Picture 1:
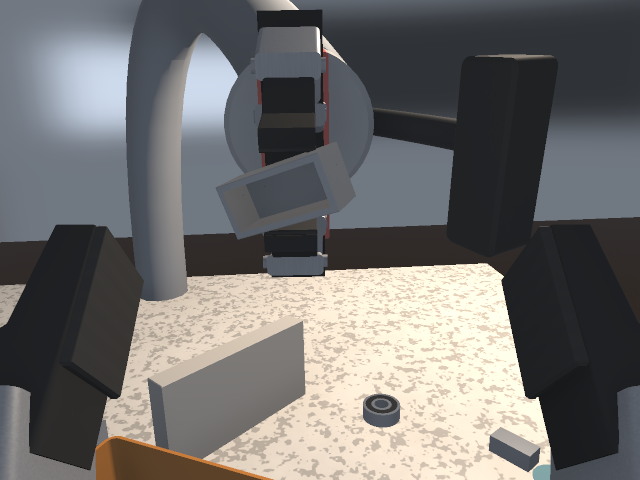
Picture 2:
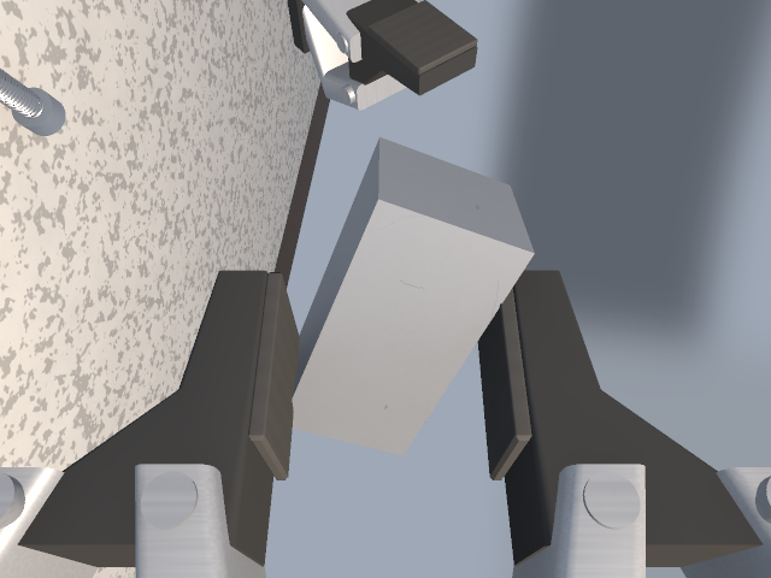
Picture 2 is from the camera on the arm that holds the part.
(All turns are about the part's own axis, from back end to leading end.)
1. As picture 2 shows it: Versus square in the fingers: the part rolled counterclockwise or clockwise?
Clockwise
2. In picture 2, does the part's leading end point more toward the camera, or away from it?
Away
